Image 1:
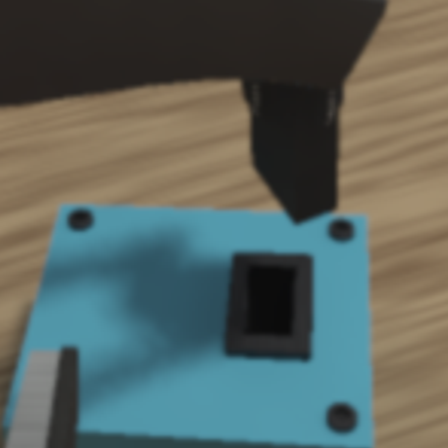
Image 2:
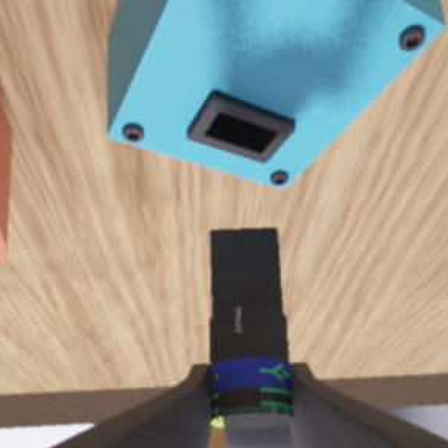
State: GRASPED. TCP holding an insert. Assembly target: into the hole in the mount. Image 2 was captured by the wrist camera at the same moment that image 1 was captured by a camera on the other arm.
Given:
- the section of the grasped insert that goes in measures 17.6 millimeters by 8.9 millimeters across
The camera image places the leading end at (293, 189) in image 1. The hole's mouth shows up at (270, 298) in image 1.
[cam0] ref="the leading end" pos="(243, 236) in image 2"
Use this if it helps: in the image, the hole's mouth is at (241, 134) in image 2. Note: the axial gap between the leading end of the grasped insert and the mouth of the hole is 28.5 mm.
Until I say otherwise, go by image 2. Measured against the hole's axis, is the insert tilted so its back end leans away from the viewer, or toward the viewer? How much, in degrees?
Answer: 1.1° toward

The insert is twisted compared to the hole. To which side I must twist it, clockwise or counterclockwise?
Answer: Clockwise

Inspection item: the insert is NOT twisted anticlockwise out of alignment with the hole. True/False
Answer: False

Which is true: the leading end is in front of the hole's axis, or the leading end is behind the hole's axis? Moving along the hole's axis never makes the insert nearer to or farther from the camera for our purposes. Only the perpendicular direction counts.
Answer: Behind

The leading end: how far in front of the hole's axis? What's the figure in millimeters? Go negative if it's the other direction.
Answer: -4.5

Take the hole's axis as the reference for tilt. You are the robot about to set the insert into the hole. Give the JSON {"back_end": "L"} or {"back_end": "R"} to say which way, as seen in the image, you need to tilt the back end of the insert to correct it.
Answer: {"back_end": "R"}

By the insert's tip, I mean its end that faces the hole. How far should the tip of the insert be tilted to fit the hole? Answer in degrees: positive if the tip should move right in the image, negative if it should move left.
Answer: -1.6°

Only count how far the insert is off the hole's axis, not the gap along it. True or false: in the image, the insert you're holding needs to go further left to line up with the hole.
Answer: False

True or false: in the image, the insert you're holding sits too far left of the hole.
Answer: True
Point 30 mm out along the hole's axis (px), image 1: (268, 186)
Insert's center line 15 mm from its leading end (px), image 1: (292, 129)
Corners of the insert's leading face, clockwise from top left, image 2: (211, 229), (276, 226), (274, 244), (213, 246)
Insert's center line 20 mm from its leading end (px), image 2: (247, 306)
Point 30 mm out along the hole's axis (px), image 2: (249, 232)
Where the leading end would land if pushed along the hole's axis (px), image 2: (236, 146)
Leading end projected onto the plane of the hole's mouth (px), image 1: (294, 295)
